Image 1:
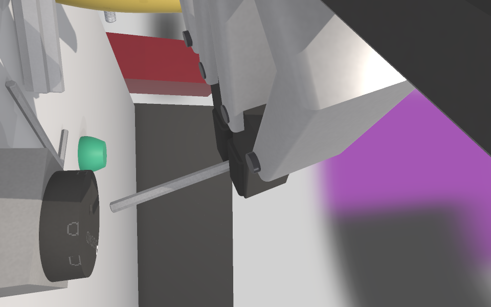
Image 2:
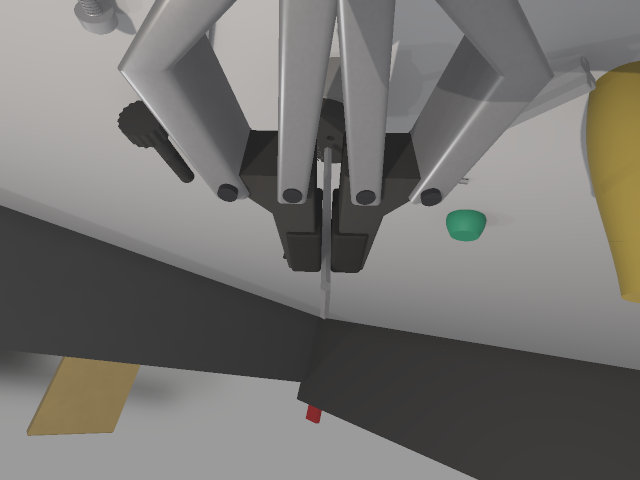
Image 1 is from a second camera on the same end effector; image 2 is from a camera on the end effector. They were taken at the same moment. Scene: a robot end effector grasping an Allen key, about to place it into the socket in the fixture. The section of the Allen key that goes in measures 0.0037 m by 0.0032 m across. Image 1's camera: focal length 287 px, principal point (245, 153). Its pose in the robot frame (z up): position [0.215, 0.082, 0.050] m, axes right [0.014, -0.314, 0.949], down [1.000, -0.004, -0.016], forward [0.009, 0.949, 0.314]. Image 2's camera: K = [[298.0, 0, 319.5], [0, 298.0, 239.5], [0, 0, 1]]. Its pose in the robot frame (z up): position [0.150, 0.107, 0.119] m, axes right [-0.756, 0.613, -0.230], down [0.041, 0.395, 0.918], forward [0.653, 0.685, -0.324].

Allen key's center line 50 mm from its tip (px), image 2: (326, 242)
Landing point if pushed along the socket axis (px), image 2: (330, 139)
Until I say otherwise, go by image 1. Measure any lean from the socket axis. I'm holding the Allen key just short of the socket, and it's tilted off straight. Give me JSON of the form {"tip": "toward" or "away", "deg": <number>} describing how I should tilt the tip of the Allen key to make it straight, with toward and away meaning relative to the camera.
{"tip": "toward", "deg": 8}
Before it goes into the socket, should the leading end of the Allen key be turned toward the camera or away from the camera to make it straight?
toward
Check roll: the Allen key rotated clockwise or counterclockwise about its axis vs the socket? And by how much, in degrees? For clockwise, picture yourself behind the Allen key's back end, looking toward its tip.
Can't tell exactly from this view: somewhere between 38° clockwise and 1° clockwise. A closer look or another angle would help.
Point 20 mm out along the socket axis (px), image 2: (320, 176)
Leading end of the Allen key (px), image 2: (327, 150)
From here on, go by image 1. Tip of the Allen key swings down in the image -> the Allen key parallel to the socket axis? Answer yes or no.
No
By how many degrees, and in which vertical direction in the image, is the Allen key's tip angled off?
17° down
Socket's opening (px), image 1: (90, 209)
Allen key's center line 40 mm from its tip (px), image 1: (225, 166)
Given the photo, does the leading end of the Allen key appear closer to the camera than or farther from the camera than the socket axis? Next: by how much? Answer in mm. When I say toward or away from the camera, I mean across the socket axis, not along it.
0.0 mm
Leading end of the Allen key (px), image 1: (111, 207)
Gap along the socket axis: 6.2 mm
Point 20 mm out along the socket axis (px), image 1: (155, 204)
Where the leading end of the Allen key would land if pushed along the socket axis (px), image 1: (90, 209)
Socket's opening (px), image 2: (330, 139)
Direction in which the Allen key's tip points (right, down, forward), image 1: [-0.92, 0.33, -0.23]
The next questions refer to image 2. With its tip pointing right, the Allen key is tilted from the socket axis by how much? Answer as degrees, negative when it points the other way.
-9
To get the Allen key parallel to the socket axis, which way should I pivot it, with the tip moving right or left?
Right
